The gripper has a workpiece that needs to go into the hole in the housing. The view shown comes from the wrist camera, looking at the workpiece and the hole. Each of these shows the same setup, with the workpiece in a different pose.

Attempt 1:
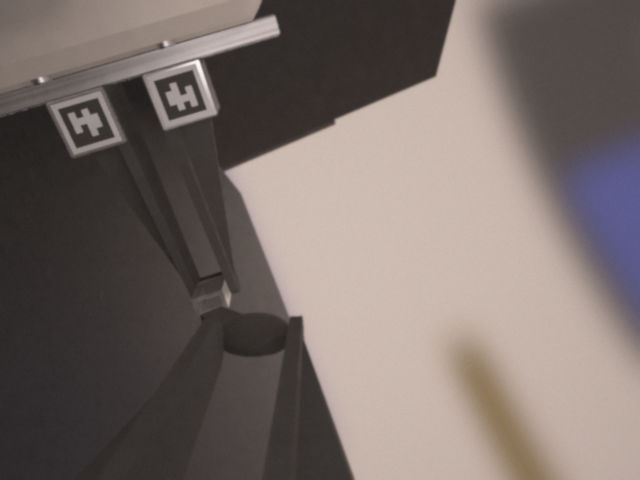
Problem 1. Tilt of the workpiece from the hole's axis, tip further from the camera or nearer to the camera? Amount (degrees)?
19° further

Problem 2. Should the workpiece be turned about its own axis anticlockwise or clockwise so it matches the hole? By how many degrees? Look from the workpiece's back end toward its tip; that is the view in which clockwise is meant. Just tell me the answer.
2° anticlockwise

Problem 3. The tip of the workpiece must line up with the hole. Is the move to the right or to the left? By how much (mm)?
1 mm left

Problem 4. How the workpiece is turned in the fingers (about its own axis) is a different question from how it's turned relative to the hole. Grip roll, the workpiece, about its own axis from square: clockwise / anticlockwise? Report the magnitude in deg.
16° anticlockwise

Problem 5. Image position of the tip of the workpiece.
(210, 314)

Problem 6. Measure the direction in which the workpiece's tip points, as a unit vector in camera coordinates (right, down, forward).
[-0.53, -0.01, 0.85]

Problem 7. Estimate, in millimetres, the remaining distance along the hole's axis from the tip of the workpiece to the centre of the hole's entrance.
10 mm

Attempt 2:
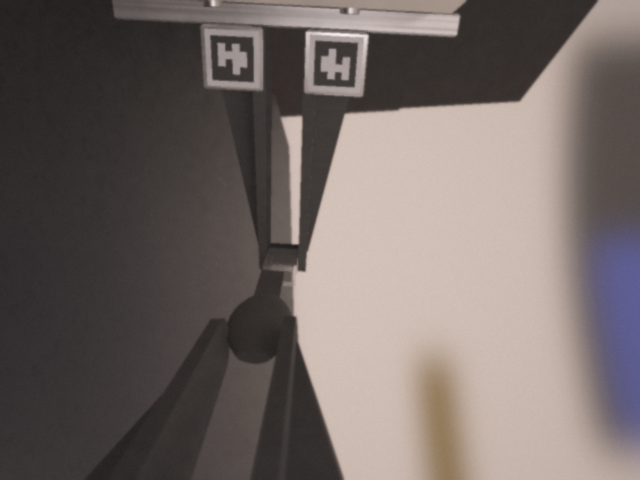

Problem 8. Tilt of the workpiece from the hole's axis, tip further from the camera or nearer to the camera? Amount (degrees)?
3° nearer

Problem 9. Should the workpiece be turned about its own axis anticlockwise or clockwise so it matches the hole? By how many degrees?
3° anticlockwise

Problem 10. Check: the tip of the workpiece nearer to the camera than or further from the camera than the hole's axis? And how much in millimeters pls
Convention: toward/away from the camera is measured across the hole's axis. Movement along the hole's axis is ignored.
0 mm

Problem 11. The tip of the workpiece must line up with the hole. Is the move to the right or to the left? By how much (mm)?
2 mm right

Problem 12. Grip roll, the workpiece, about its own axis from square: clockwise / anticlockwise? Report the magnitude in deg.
7° clockwise

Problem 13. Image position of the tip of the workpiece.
(272, 274)

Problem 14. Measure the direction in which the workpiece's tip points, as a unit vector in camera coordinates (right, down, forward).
[0.01, -0.34, 0.94]

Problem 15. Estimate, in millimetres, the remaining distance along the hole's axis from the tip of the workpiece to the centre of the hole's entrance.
0 mm

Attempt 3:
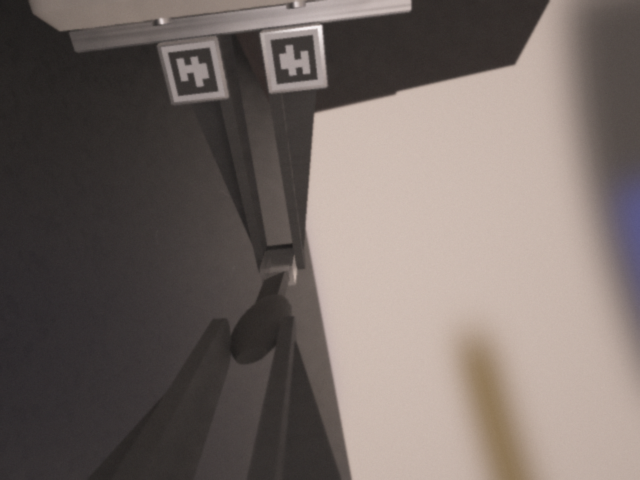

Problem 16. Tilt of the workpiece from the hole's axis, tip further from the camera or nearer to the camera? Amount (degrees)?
1° nearer

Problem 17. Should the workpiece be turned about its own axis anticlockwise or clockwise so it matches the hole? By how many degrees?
18° clockwise

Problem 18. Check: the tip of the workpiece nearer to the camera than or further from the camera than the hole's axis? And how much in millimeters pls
0 mm

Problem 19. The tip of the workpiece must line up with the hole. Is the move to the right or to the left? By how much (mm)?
0 mm

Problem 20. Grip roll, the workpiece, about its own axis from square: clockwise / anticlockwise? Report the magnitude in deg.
22° anticlockwise

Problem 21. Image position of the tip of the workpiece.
(277, 278)

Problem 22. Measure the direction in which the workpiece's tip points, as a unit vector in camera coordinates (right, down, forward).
[0.04, -0.31, 0.95]

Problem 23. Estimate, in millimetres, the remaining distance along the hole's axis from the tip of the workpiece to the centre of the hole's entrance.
1 mm
